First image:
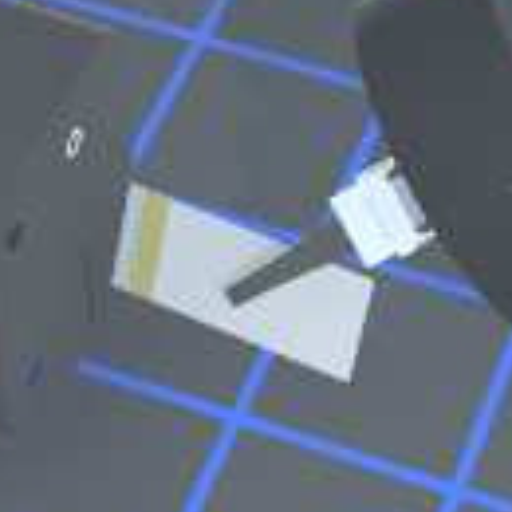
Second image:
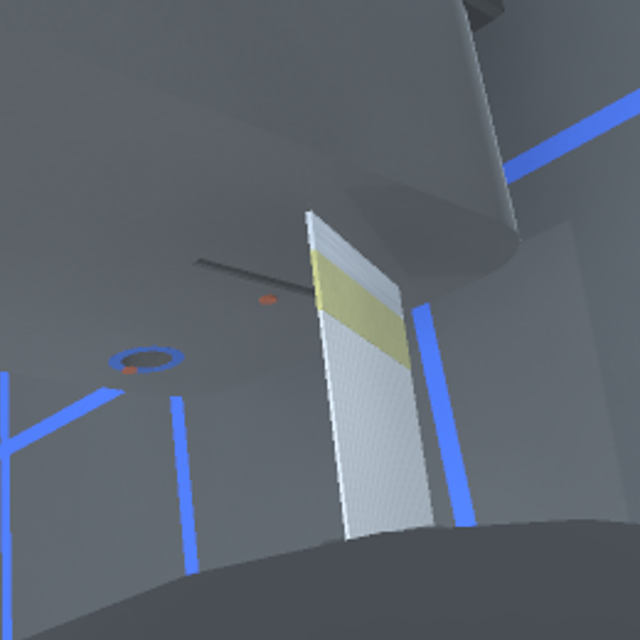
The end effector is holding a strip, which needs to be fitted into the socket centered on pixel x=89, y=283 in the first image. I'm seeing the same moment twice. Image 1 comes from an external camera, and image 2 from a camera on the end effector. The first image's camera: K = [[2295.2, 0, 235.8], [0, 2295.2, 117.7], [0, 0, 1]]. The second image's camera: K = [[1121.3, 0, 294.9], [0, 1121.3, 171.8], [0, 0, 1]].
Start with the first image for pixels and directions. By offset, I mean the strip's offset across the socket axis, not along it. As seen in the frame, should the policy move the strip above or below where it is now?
Below
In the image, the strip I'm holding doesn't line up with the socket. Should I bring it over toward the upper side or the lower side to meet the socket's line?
lower
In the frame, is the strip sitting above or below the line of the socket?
Above
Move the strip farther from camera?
No
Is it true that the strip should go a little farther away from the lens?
No
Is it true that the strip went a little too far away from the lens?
Yes
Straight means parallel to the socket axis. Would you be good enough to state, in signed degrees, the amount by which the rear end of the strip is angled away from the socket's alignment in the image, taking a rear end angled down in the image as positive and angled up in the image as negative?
+3.1°
